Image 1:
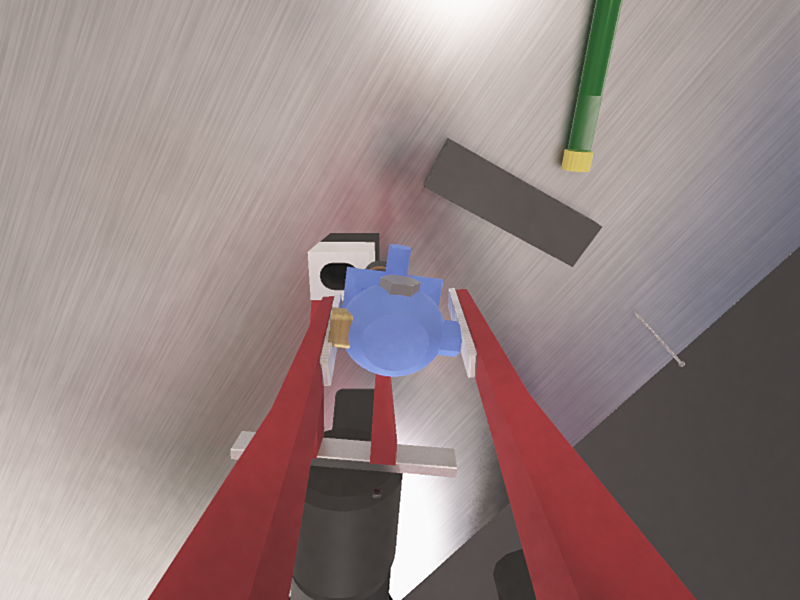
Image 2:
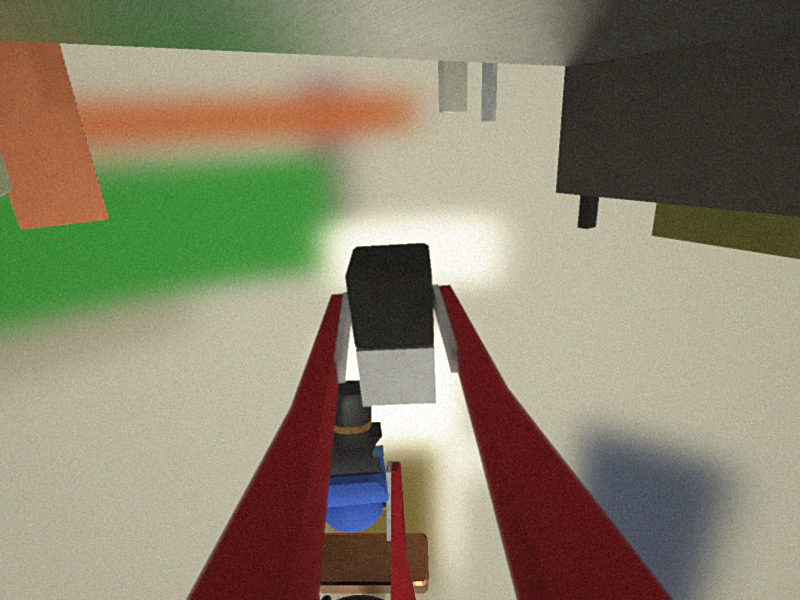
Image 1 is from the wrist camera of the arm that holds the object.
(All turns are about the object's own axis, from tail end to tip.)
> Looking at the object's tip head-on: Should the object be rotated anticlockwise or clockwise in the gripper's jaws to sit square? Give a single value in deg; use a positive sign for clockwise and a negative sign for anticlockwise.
11
